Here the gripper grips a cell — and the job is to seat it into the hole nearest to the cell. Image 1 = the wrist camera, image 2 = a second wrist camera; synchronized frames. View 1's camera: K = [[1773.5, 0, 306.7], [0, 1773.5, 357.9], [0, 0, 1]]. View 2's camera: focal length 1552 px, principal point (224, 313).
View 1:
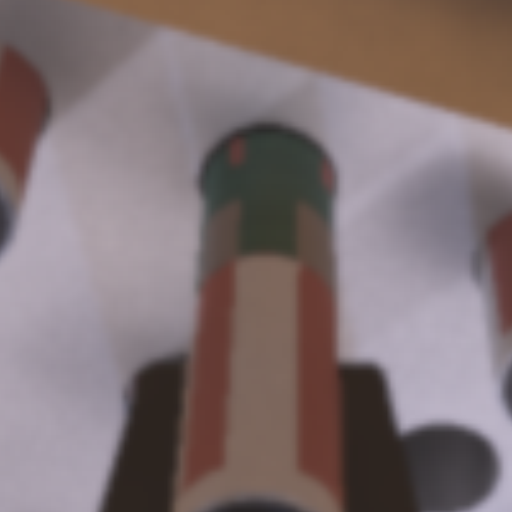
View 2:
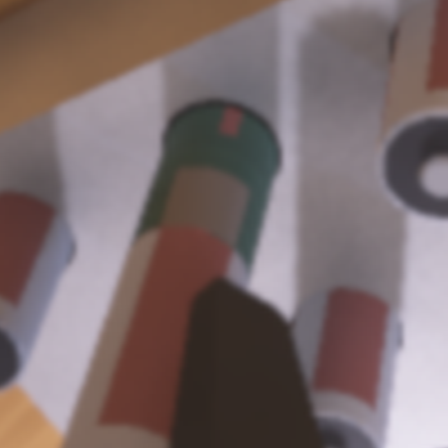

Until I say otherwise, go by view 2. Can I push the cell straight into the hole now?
Yes. It's lined up and straight, so push it straight in.
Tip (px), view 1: (269, 186)
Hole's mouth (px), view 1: (268, 185)
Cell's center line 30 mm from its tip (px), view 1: (261, 417)
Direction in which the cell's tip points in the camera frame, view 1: [0.00, -0.59, 0.81]
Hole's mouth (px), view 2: (221, 151)
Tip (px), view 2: (222, 152)
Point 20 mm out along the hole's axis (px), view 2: (180, 290)
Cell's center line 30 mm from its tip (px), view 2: (157, 373)
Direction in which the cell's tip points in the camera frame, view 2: [0.17, -0.65, 0.75]
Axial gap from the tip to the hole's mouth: 0.2 mm
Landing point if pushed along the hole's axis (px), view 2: (222, 151)
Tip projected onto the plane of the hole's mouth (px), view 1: (269, 185)
